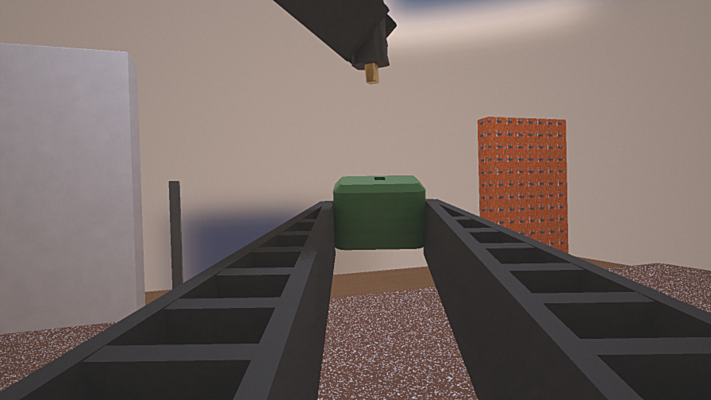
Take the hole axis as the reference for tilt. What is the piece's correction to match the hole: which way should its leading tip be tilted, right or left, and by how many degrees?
Left, 5 degrees
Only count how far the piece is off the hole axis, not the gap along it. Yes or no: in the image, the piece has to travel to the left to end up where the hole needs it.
No
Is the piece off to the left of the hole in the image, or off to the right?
It's off to the left.
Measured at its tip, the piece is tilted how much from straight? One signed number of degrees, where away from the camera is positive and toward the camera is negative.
-6°
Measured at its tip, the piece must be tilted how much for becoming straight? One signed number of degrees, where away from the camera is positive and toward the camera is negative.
+6°
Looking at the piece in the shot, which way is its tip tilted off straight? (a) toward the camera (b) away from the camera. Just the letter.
a
